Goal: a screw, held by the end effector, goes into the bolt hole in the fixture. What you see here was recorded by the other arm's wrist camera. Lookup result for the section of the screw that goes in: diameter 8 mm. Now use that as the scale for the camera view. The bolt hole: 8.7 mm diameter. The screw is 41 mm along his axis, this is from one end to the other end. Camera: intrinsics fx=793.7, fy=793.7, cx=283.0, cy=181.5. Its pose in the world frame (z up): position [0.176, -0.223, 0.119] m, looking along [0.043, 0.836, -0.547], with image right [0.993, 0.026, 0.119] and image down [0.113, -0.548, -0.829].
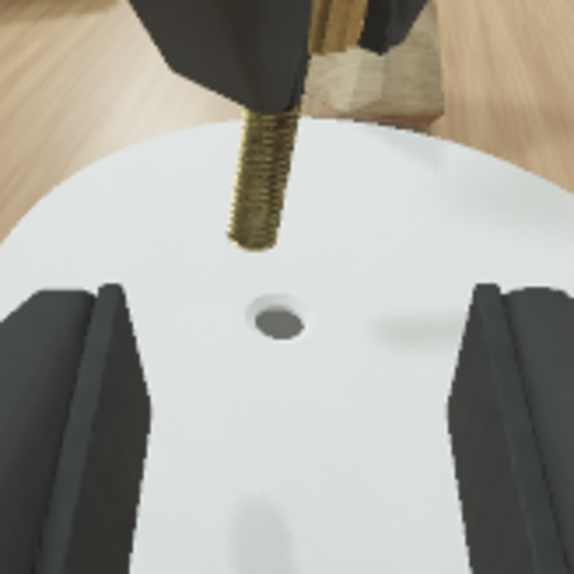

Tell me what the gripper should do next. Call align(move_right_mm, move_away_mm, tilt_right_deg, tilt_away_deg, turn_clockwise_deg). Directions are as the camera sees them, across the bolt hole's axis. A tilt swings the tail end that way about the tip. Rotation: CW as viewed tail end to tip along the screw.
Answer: align(6.4, 5.7, -2, -3, 0)
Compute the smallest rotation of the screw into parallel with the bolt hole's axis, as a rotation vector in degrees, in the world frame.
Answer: [3, -2, 0]
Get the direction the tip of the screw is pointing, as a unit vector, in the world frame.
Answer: [-0.04, -0.05, -1.00]
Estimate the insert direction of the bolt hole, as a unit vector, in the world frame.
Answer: [0.00, 0.00, -1.00]
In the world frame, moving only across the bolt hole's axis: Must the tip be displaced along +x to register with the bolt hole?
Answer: yes
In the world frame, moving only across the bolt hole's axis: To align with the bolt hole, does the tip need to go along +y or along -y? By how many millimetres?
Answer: +y, 5.4 mm
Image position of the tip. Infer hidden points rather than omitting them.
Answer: (251, 237)
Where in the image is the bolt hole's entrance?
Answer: (280, 317)
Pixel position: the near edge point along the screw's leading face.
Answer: (248, 252)
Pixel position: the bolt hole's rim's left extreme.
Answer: (255, 313)
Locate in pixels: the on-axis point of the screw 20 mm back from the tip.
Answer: (271, 119)
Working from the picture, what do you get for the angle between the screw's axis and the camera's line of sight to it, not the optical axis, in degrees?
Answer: 55°
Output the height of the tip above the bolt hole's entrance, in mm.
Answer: 20.4 mm
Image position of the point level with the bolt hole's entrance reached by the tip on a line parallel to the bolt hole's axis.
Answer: (239, 335)
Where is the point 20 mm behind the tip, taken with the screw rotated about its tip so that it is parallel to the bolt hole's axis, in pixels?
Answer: (265, 122)
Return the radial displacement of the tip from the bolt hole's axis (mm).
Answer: 8.6 mm
